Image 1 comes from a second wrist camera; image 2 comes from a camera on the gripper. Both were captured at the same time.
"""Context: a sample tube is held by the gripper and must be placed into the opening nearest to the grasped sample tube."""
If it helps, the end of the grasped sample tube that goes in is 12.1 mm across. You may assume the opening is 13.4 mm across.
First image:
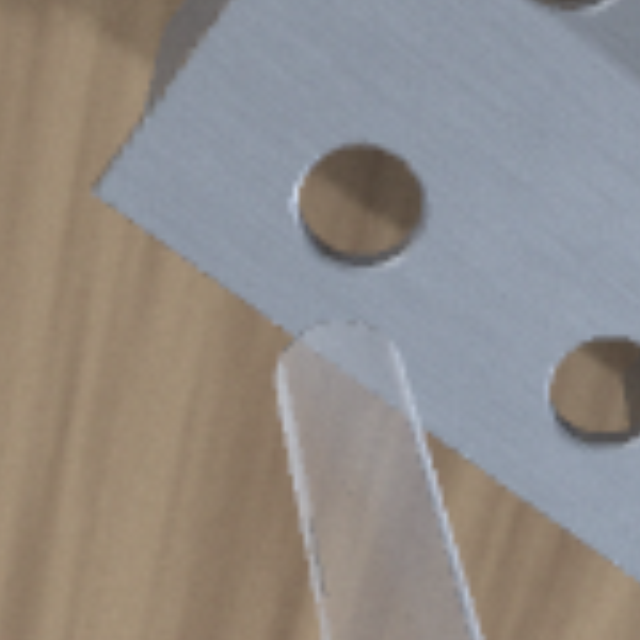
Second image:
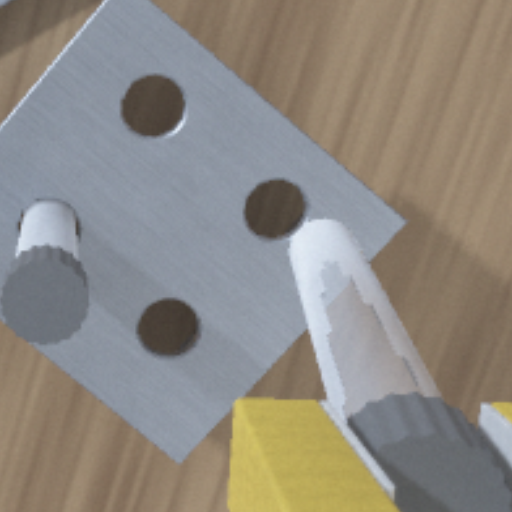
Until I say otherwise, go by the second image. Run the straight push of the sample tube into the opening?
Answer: Not yet. Tilt the sample tube's rear end 7° right, pivoting on its tip. Move the sample tube 1 mm left. Then slide it straight in.
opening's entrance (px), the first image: (360, 209)
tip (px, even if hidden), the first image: (338, 375)
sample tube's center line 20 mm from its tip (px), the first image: (362, 476)
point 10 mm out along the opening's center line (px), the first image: (358, 247)
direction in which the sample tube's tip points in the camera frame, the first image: [-0.15, -0.61, 0.78]
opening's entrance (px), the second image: (276, 210)
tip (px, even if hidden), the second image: (322, 250)
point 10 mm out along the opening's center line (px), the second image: (285, 219)
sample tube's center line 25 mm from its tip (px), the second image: (336, 285)
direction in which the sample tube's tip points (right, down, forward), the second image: [0.18, -0.22, 0.96]
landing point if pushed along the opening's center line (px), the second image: (282, 209)
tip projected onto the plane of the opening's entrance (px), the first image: (347, 211)
